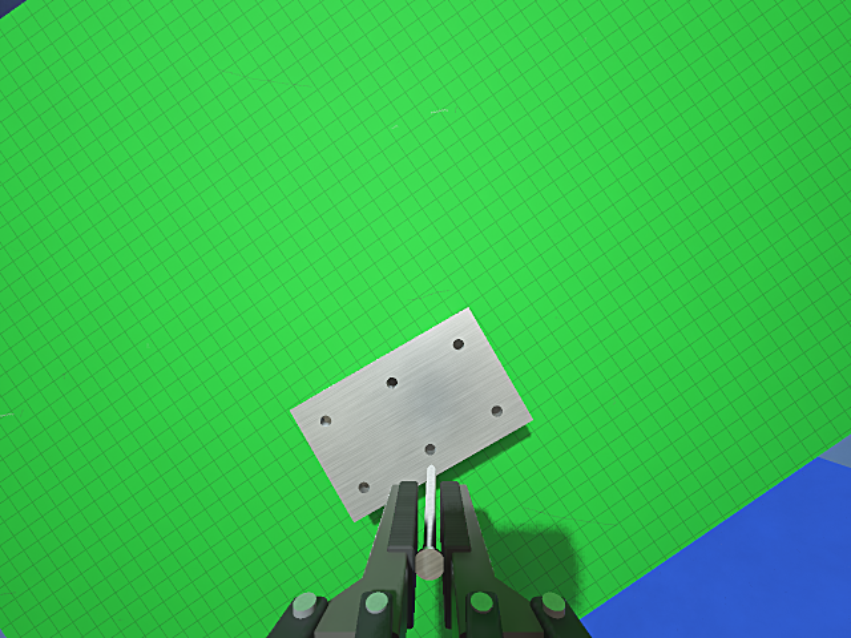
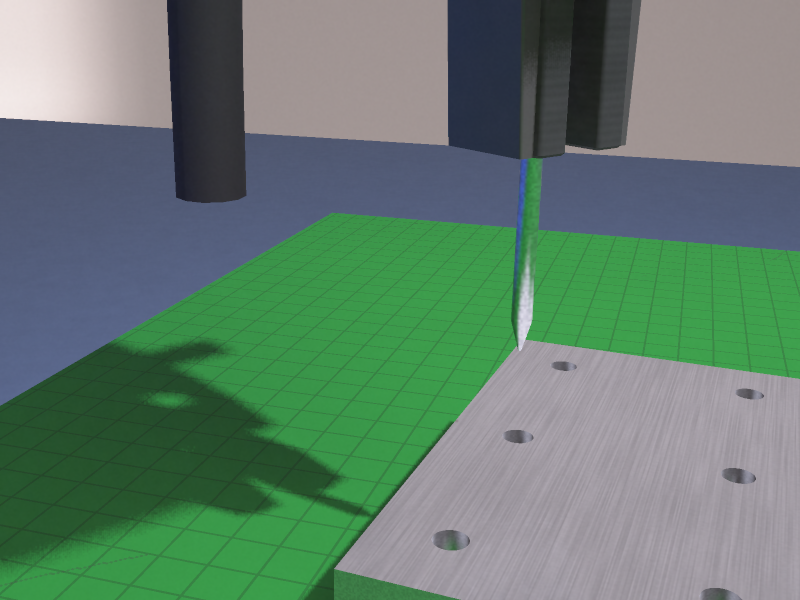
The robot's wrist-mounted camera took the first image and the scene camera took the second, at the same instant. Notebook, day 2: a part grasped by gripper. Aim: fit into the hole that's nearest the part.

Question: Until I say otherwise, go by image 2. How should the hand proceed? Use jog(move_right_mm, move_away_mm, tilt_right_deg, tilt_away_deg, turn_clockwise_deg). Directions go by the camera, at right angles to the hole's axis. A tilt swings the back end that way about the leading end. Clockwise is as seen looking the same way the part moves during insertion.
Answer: jog(0.7, 0.3, 0, 0, 0)
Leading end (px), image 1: (431, 464)
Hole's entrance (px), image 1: (430, 449)
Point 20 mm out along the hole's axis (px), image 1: (430, 464)
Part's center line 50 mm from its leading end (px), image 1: (430, 526)
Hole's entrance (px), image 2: (517, 436)
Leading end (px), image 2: (519, 350)
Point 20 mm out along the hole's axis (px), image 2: (523, 347)
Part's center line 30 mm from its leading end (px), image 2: (528, 205)
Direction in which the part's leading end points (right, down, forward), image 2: [-0.02, 0.95, 0.30]
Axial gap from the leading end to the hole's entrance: 19.4 mm
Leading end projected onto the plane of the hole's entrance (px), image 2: (514, 436)
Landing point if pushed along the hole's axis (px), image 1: (431, 450)

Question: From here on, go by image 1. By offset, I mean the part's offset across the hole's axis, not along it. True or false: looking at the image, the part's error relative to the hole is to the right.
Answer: True

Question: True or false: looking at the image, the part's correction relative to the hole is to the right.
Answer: False
